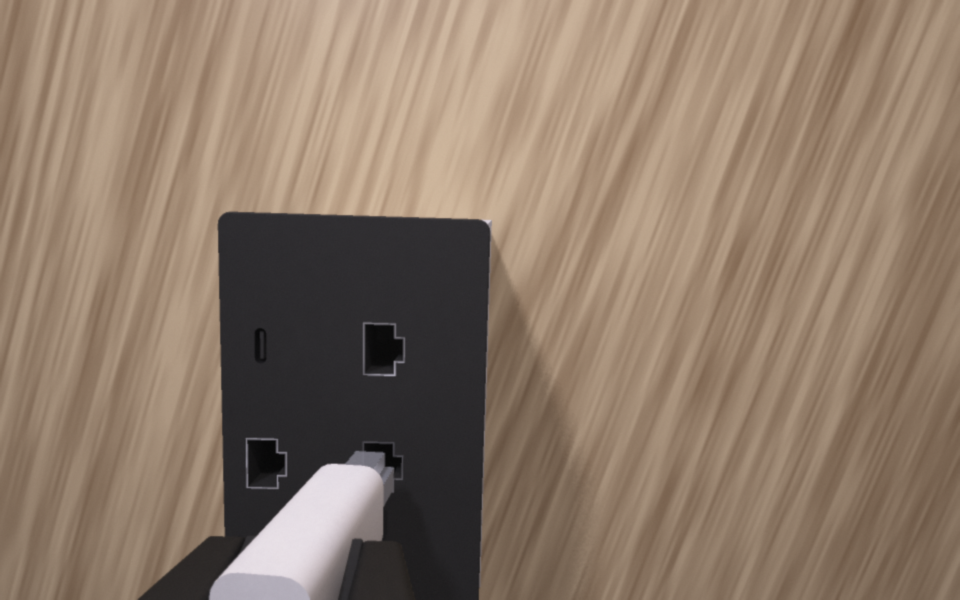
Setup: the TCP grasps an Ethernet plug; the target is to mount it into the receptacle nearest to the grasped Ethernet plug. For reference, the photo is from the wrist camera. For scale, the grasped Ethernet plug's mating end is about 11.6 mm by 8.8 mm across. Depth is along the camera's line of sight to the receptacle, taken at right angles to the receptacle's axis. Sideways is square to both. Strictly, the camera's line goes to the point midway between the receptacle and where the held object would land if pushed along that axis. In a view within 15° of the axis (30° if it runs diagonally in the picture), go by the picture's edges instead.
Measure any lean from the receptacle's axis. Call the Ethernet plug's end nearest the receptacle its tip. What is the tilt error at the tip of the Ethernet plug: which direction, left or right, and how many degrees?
Right, 4°

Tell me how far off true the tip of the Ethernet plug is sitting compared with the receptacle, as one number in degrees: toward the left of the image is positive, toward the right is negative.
-4°

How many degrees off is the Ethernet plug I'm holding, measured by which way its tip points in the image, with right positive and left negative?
4°

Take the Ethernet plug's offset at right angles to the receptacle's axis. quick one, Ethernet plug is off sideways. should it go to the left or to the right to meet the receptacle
to the right

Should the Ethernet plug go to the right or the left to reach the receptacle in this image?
The right

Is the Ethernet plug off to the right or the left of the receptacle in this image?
The left

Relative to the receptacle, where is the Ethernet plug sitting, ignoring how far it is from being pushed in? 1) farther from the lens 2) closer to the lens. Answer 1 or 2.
2
